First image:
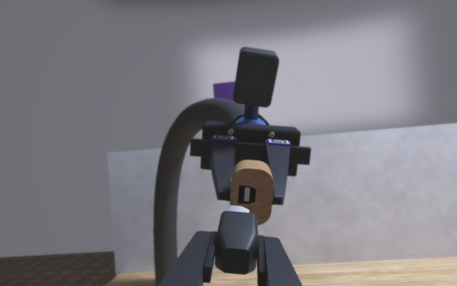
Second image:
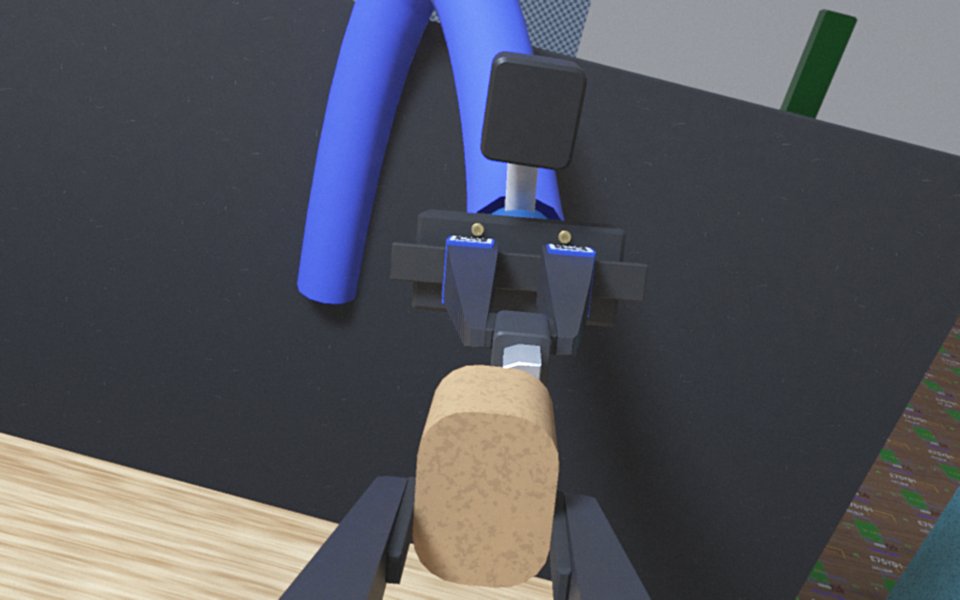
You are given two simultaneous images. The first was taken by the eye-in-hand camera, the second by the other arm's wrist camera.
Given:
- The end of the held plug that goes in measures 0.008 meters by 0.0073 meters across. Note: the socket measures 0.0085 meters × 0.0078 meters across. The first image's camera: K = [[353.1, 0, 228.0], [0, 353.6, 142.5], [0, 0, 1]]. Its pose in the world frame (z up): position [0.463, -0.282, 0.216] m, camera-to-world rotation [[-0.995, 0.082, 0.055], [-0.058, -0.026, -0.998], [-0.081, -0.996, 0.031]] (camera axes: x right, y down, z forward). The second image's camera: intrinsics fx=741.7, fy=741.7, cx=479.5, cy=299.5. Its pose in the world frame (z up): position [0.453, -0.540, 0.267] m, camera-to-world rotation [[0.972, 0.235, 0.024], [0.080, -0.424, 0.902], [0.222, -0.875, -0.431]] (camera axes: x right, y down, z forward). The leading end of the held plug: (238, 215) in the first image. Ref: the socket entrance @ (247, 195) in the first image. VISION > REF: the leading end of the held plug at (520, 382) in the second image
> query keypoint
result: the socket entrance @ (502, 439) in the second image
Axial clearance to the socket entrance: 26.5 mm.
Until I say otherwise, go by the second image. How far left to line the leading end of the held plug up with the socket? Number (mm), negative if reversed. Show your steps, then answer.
Tip at (520, 382), socket at (502, 439)
Gap along the axis ≈ 26.5 mm
Pushed straight in, it lands at (520, 441)
Its miss has a component of 18.1 px right
Scale that way ≈ 6.22 px/mm
Offset = 18.1 / 6.22 = 2.9 mm
=> 2.9
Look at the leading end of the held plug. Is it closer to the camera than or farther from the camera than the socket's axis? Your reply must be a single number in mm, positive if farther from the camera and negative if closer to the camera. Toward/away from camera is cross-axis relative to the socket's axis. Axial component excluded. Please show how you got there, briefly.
The second image: tip at (520, 382), socket at (502, 439)
The first image: tip at (238, 215), socket at (247, 195)
Let g be the gap along the axis, d the offset away from the second image's camera, and s the offset to the right in the second image
s ≈ 2.9 mm
In the second image it looks 11.1 mm out along the axis: 0.43 g - 0.9 d + 0.03 s = 11.1
In the first image it looks 7.9 mm out along the axis: 0.3 g + 0.95 d - 0.12 s = 7.9
Solving: g = 26.4 mm, d = 0.4 mm
=> 0.4
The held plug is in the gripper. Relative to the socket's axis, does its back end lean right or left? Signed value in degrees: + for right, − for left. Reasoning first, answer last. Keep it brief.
Tip at (520, 382)
30 mm back along its center line: (520, 336)
If it were straight, that would be at (520, 336)
The difference has a component of 0.0 px left
At about 4.27 px/mm, that's 0.0 / 4.27 = 0.0 mm
Its back end leans asin(0.0 / 30) = 0° that way
=> 0
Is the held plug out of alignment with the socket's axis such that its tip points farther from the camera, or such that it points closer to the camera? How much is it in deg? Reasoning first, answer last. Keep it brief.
Tip at (520, 382)
30 mm back along its center line: (520, 336)
If it were straight, that would be at (520, 336)
The difference has a component of 0.0 px closer to the camera
At about 4.08 px/mm, that's 0.0 / 4.08 = 0.0 mm
Its back end leans asin(0.0 / 30) = 0° that way
=> 0°
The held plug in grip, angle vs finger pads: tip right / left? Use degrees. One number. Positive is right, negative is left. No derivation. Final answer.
0
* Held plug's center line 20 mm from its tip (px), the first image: (237, 238)
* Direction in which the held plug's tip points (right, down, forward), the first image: [0.06, -0.16, 0.99]
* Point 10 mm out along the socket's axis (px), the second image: (503, 414)
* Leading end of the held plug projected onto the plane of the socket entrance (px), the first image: (240, 194)
